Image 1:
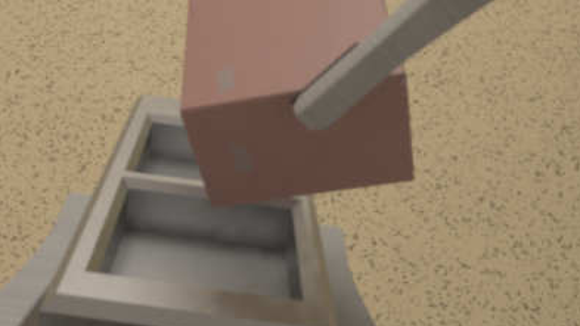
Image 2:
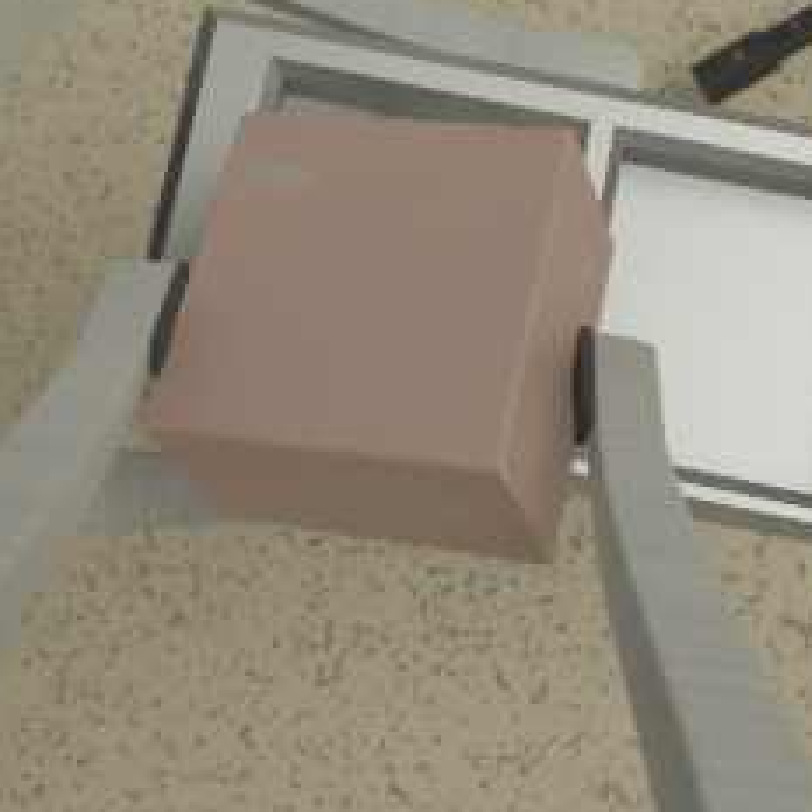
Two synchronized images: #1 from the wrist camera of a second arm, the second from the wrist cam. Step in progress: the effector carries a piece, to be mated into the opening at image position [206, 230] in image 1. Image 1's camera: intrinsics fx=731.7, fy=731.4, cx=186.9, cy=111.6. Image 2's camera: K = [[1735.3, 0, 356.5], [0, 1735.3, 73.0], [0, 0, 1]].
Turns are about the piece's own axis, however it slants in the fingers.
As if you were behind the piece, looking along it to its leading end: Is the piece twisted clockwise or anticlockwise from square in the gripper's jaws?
clockwise
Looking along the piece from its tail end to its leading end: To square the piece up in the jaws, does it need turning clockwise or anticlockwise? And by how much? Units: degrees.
6° anticlockwise
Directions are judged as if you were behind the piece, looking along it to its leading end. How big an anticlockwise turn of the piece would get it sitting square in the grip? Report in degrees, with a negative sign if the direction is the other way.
6
